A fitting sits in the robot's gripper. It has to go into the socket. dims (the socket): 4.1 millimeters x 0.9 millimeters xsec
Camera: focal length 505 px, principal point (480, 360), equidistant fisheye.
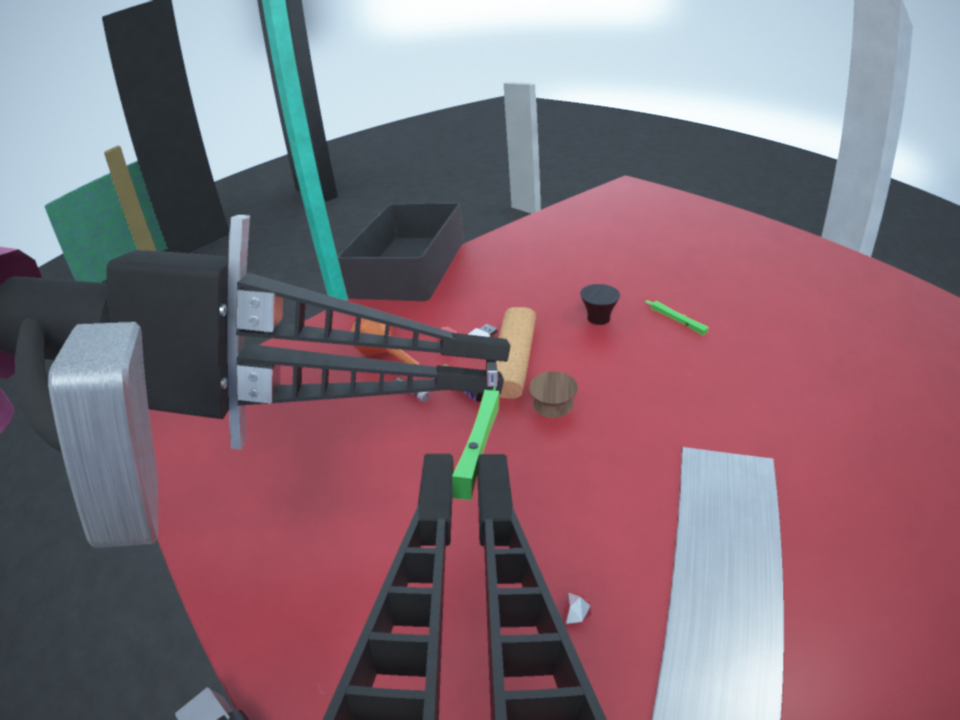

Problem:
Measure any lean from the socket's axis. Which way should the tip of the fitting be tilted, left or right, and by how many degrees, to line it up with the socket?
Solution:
Left, 11 degrees
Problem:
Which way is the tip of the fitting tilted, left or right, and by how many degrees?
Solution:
Right, 11 degrees
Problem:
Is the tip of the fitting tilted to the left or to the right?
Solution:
The tip is tilted to the right.
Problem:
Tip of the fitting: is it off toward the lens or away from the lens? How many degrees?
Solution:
Away from the lens, 2°
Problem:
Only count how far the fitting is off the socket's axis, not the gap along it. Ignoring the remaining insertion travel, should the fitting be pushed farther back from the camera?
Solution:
Yes.
